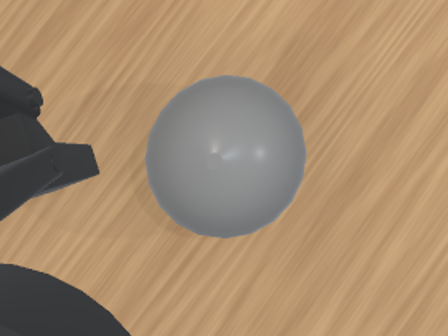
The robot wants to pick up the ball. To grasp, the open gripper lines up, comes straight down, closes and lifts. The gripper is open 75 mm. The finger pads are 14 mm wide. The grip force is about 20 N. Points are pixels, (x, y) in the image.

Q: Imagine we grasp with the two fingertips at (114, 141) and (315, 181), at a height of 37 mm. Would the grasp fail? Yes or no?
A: No
